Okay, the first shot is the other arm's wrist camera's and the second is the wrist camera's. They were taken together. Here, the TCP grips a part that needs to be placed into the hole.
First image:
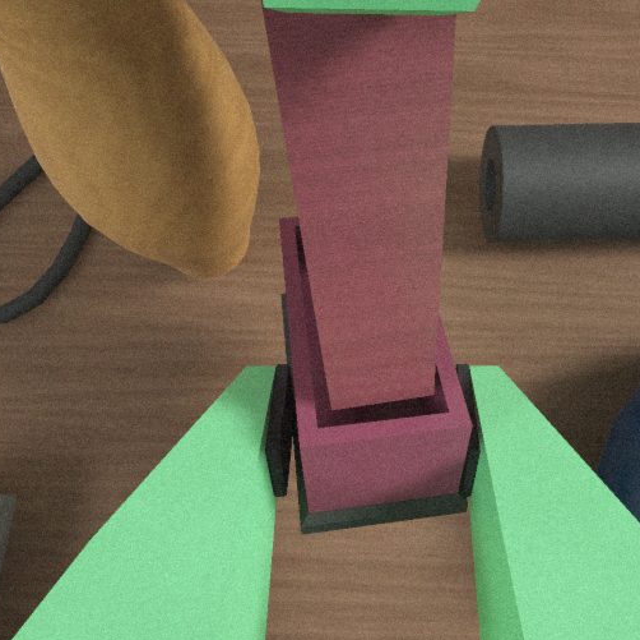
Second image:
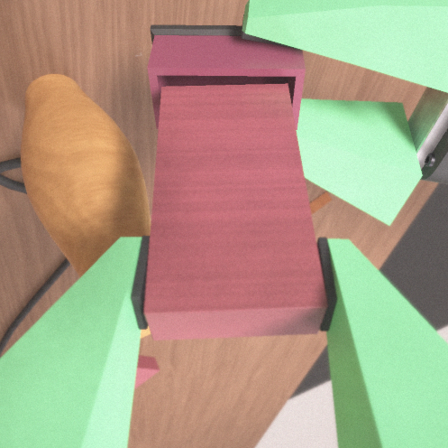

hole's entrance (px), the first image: (362, 308)
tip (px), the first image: (363, 299)
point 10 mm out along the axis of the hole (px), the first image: (362, 260)
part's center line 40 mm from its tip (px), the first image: (343, 54)
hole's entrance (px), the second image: (226, 100)
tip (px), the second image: (225, 103)
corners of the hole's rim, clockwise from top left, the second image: (156, 75), (295, 76), (290, 124), (163, 122)
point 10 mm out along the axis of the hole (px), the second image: (226, 120)
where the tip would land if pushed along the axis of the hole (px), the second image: (225, 100)
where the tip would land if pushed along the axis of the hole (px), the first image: (363, 306)
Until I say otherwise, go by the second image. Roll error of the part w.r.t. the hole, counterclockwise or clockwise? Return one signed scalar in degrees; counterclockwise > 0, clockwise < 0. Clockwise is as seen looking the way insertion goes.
0
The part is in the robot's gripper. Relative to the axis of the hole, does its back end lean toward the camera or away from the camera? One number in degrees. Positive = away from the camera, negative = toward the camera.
3
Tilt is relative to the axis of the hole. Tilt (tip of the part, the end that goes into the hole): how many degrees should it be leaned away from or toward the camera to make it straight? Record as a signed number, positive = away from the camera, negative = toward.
3°
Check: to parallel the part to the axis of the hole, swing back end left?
yes
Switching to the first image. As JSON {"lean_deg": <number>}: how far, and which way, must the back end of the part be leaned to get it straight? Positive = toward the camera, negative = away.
{"lean_deg": -3}
